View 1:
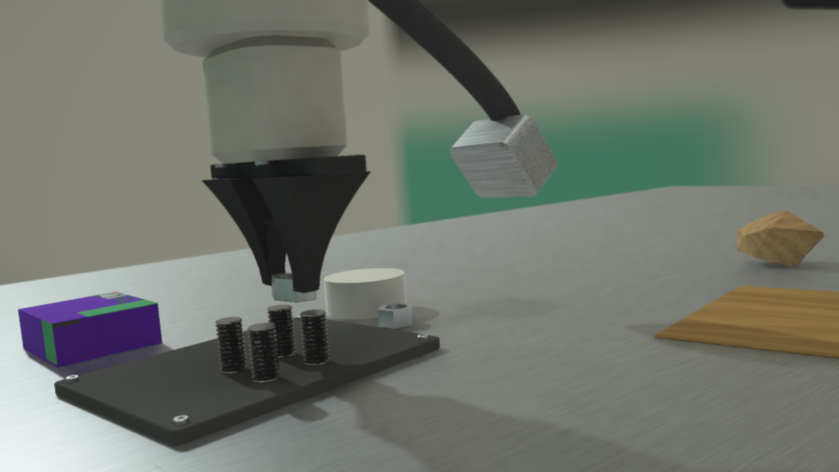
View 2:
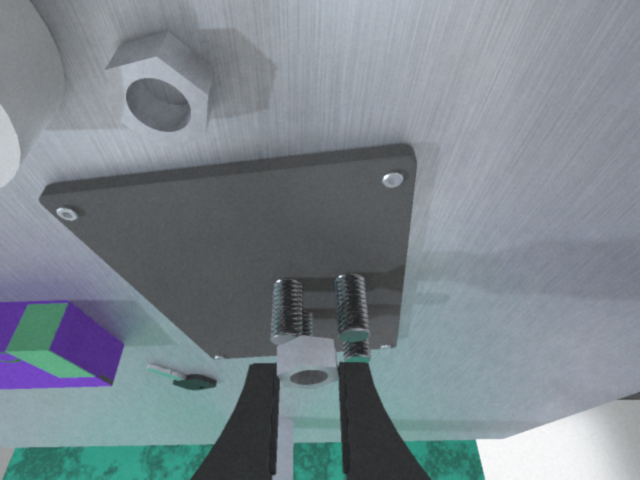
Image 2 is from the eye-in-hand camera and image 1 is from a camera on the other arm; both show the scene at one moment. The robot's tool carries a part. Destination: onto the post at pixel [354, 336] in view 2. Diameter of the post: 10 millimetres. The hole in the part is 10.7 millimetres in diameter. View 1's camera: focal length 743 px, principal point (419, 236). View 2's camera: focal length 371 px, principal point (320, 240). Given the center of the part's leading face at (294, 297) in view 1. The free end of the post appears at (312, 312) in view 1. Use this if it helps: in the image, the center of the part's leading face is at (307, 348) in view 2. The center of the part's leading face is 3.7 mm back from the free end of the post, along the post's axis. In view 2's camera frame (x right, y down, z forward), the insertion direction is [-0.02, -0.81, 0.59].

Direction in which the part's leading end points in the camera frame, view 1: [-0.04, 0.99, 0.10]
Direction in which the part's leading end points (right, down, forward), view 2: [-0.08, -0.75, 0.66]

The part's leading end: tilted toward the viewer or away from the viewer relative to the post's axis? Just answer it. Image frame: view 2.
Away

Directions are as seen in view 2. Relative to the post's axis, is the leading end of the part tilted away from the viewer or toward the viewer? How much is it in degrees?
5° away

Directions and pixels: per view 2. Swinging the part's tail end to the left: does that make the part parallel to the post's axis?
Yes

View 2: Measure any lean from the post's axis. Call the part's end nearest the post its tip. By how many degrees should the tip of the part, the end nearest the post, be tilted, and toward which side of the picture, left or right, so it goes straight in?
4° to the right

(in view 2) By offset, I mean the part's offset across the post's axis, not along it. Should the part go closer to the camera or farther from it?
Farther

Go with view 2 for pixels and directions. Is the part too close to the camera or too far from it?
Too close
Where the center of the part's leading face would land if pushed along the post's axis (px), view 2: (307, 336)
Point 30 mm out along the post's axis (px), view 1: (305, 232)
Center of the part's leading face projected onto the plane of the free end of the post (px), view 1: (294, 307)

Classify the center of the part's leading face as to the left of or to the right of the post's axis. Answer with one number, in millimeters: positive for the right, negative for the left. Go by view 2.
-14
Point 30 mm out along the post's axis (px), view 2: (362, 450)
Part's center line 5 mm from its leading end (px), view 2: (308, 365)
